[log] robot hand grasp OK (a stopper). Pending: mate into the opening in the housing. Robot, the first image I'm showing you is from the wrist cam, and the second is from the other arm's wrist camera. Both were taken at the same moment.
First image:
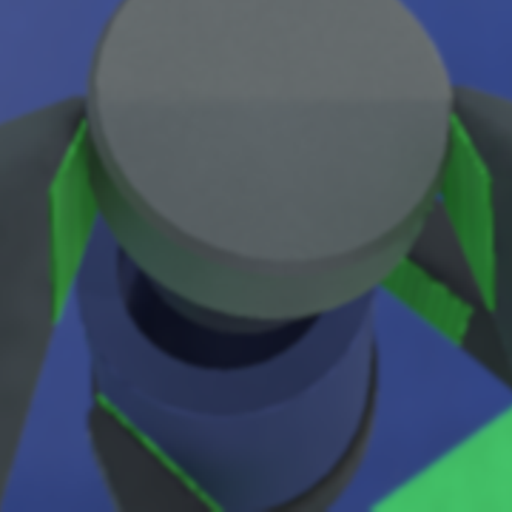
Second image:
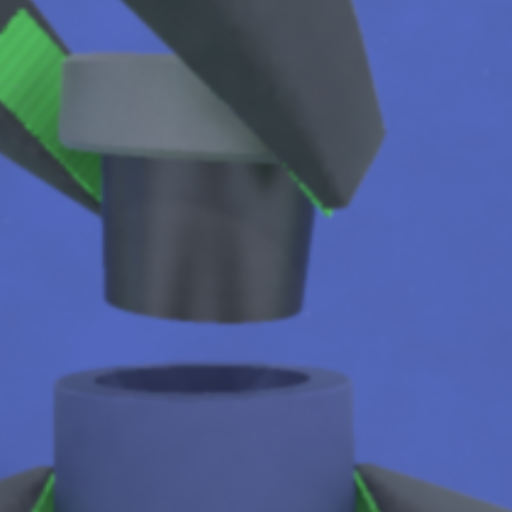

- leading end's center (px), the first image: (238, 222)
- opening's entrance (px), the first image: (226, 254)
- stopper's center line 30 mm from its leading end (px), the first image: (273, 89)
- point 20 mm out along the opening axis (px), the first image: (219, 170)
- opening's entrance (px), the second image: (202, 377)
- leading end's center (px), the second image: (202, 301)
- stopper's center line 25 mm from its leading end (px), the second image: (213, 109)
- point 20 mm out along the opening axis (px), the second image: (199, 226)
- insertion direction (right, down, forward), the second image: [0.01, 1.00, -0.06]
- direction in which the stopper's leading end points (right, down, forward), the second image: [-0.05, 0.99, 0.09]
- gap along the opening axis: 10 mm
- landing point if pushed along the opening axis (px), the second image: (204, 379)
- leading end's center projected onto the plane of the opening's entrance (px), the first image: (241, 263)

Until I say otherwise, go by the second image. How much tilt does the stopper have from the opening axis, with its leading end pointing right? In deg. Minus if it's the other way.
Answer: -4

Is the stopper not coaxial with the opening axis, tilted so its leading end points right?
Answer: no

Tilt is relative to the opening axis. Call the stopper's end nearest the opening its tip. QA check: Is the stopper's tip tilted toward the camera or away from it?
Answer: The tip is tilted 8° away from the camera.

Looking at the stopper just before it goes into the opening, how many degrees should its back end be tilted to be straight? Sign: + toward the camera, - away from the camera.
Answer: -8°

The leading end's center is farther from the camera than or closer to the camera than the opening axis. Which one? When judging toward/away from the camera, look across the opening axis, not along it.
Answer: closer

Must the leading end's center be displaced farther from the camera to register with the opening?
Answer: yes

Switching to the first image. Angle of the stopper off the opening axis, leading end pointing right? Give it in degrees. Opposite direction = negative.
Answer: -9

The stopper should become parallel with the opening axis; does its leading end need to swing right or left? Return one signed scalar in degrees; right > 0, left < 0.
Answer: 9
